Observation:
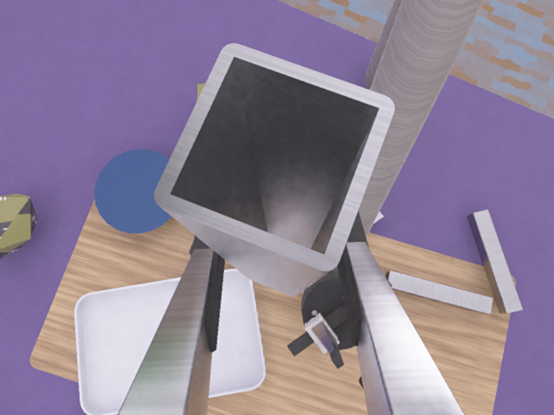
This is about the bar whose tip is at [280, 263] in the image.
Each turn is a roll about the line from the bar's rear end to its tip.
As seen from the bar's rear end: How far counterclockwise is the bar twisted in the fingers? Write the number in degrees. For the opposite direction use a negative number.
-24
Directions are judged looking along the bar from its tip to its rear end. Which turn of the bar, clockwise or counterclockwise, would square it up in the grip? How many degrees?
24 deg clockwise
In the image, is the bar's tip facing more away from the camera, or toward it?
Away
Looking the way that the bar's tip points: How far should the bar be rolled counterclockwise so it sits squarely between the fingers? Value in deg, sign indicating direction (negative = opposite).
24
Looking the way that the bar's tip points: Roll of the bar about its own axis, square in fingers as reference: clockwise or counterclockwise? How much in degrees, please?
24 deg clockwise
